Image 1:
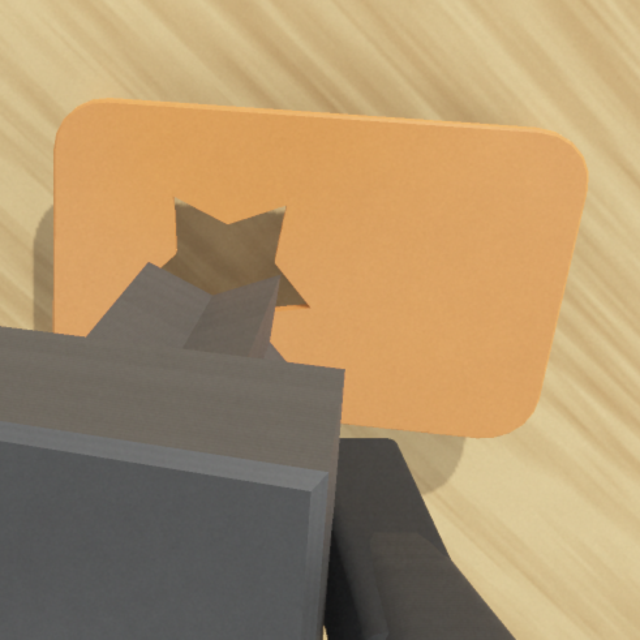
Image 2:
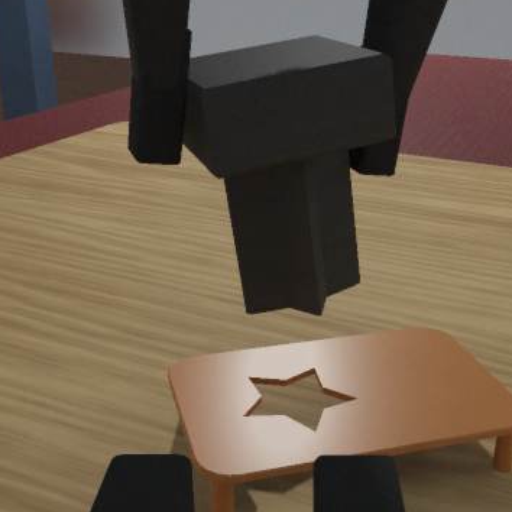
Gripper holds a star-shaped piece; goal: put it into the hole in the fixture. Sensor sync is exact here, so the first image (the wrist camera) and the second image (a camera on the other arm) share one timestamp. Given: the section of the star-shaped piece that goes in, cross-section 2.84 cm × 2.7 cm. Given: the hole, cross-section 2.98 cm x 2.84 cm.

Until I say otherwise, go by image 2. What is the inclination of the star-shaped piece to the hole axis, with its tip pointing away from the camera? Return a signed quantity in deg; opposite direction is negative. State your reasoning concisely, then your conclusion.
If it were straight, the star-shaped piece would be seen about 65° from end-on
It's seen about 63° from end-on
Its back end leans 65 - 63 = 2° towards the camera, so its tip points away from the camera
So: 2

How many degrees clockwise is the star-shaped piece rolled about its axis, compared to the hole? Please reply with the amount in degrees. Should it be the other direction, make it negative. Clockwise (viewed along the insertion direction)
-3

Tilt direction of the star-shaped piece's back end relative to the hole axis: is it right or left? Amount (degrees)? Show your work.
Tip at (298, 293)
50 mm back along its center line: (269, 80)
If it were straight, that would be at (303, 77)
The difference has a component of 33.7 px left
At about 4.77 px/mm, that's 33.7 / 4.77 = 7.1 mm
Its back end leans asin(7.1 / 50) = 8° that way, so its tip points right
So: 8° left

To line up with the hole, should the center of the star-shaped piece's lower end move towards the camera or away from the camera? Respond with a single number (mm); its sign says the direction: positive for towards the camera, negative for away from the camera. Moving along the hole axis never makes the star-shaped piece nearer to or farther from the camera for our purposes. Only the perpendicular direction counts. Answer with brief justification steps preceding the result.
Image 2: tip at (298, 293), hole at (295, 397)
Image 1: tip at (212, 349), hole at (223, 273)
Let g be the gap along the axis, d the offset away from image 2's camera, and s the offset to the right in image 2
s ≈ -0.1 mm
In image 2 it looks 24.3 mm out along the axis: 0.85 g + 0.53 d = 24.3
In image 1 it looks 10.4 mm out along the axis: 0.37 g - 0.9 d + 0.23 s = 10.4
Solving: g = 28.5 mm, d = 0.1 mm
So: 0.1
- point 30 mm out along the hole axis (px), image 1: (211, 356)
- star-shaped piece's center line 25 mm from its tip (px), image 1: (163, 447)
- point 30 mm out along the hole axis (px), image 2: (298, 288)
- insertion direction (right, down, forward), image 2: [-0.02, 0.91, 0.40]
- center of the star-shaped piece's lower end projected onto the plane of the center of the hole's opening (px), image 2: (295, 396)
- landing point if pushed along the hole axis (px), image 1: (224, 271)
